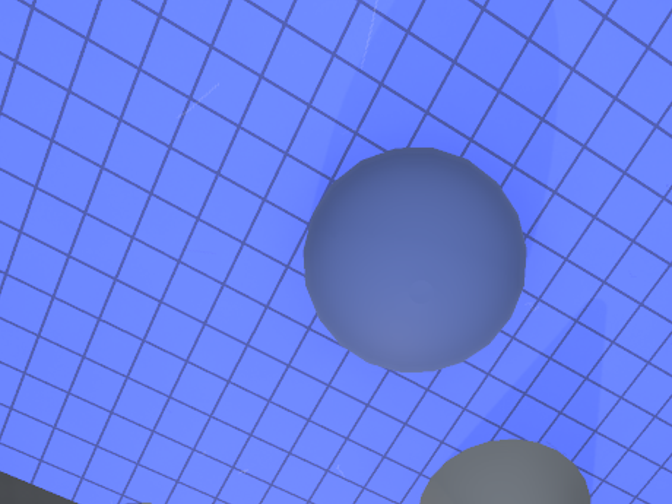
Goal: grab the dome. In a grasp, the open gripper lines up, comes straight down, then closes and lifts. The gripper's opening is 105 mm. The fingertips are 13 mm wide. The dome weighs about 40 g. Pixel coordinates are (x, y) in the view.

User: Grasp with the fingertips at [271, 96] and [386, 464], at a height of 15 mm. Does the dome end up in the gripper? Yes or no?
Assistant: No
